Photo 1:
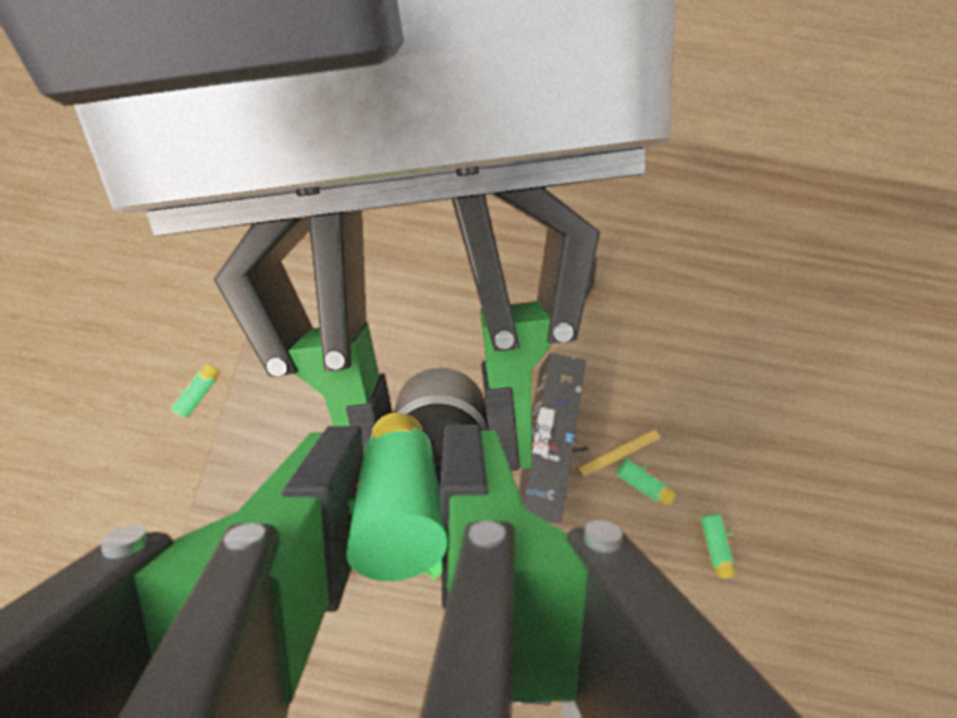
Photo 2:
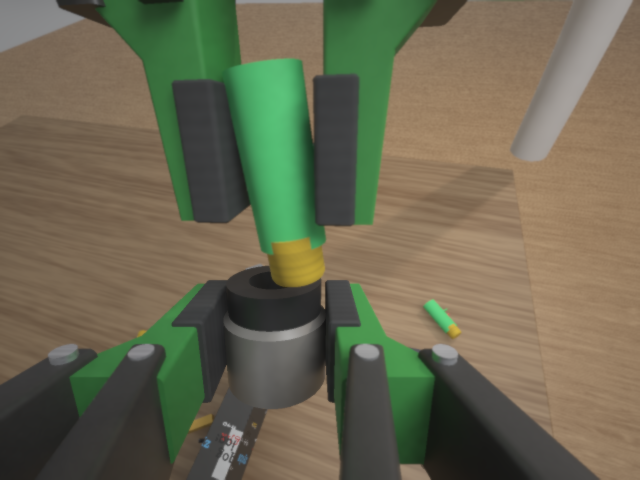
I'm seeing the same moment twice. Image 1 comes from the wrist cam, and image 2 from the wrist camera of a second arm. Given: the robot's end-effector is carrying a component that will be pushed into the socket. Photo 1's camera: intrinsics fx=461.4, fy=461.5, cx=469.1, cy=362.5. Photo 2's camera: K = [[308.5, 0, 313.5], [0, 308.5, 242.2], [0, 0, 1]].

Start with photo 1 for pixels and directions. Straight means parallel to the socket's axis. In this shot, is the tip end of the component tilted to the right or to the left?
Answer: It's tilted to the left.

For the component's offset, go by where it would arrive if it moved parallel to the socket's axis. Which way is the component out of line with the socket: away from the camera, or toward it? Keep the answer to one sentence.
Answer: It is out of line toward the camera.

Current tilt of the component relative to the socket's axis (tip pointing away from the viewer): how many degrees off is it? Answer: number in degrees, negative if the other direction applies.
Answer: 9

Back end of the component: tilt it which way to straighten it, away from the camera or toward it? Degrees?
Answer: Away from the camera, 9°
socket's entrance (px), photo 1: [437, 462]
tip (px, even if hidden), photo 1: [397, 436]
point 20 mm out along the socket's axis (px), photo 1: [433, 511]
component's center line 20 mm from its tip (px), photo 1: [397, 474]
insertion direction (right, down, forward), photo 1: [-0.02, -0.38, 0.92]
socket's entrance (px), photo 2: [274, 279]
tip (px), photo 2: [298, 274]
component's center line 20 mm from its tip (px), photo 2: [284, 194]
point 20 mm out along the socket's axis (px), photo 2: [272, 211]
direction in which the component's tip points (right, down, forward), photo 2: [0.14, 0.92, 0.36]
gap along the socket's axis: 6 mm
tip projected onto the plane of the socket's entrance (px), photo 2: [299, 298]
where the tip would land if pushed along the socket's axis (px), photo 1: [400, 423]

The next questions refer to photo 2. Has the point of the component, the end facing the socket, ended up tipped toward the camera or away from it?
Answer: Away from it

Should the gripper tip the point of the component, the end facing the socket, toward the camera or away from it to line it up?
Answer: Toward the camera

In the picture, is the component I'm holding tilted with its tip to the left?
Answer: No

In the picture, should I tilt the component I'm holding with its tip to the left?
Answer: Yes
